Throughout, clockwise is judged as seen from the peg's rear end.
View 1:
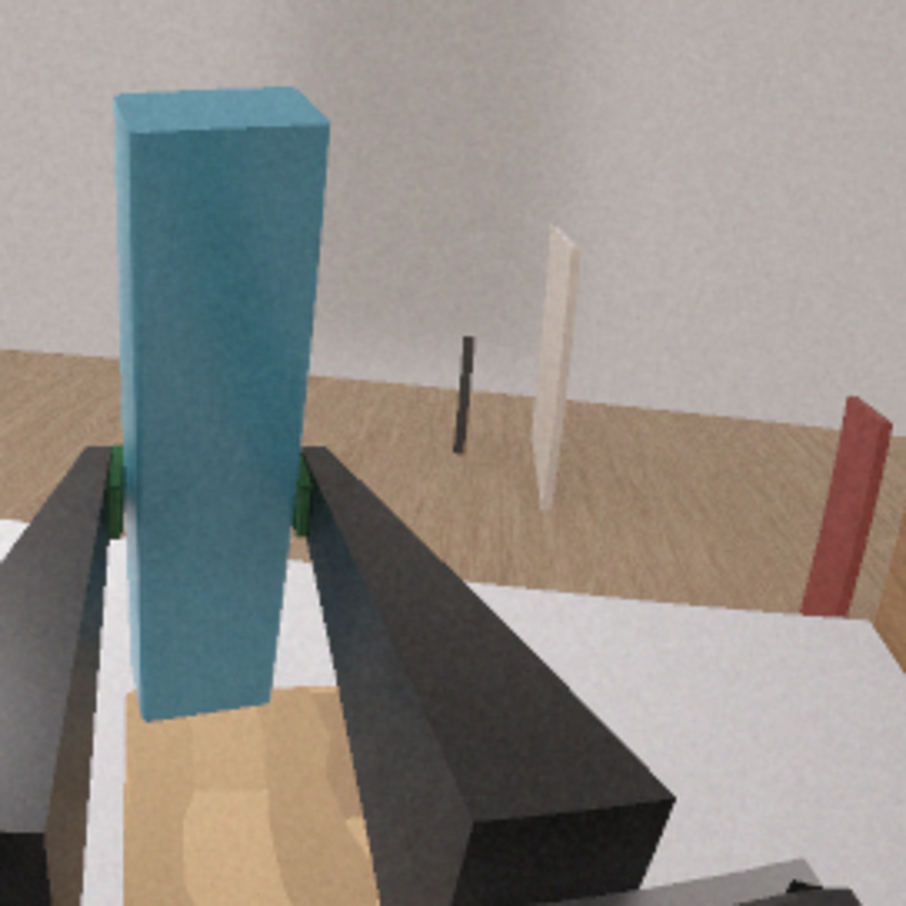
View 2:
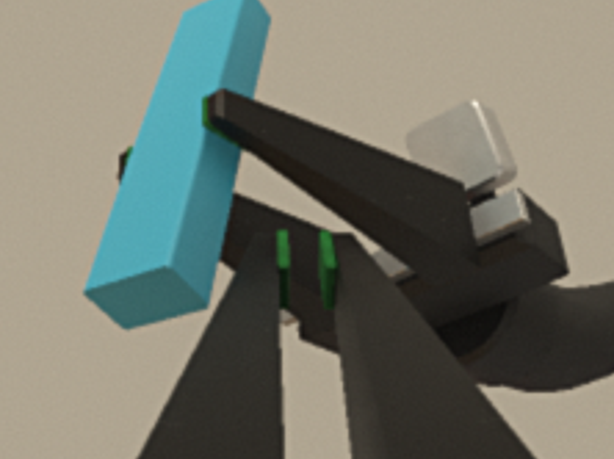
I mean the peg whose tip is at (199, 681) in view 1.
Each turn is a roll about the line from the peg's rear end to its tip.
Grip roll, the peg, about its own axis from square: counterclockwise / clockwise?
Counterclockwise
